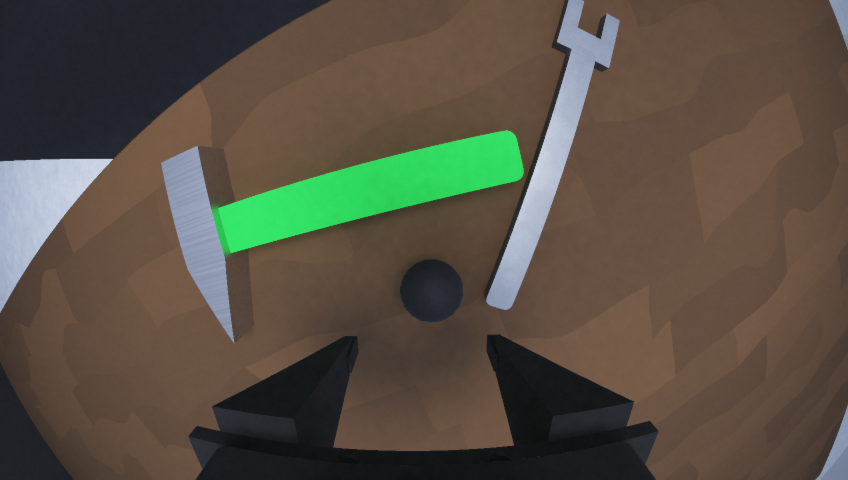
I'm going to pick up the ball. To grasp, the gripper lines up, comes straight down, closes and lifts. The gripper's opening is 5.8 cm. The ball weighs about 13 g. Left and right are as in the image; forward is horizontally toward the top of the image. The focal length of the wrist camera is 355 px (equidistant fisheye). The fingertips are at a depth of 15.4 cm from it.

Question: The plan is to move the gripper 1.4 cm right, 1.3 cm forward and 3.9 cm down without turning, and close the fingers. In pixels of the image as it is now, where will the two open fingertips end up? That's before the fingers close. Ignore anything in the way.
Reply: (393, 290) and (500, 288)

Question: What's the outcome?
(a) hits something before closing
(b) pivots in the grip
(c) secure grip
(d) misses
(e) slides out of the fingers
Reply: c

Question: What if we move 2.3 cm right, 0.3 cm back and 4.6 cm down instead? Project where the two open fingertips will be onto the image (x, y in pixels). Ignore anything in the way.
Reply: (410, 312) and (510, 309)
